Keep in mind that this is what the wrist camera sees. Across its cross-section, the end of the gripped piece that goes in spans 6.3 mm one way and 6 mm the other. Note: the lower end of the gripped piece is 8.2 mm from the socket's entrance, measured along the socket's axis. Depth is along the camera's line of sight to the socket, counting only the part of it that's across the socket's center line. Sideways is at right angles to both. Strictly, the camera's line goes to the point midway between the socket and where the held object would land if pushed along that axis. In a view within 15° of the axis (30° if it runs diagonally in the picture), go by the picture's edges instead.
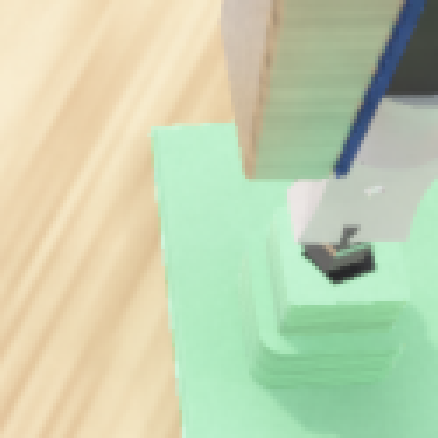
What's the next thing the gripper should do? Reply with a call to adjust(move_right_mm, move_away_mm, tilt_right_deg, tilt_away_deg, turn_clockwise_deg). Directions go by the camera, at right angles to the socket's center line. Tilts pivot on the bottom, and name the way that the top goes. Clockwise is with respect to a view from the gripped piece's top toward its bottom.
adjust(1.1, 5.1, -3, -1, 0)
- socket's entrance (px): [341, 252]
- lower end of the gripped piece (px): [329, 251]
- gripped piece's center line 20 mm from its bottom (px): [382, 143]
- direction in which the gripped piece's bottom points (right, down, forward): [0.05, 0.47, 0.88]
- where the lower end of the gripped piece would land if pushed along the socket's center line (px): [315, 287]
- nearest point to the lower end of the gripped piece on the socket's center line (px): [356, 214]
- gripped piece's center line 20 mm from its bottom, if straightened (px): [370, 144]
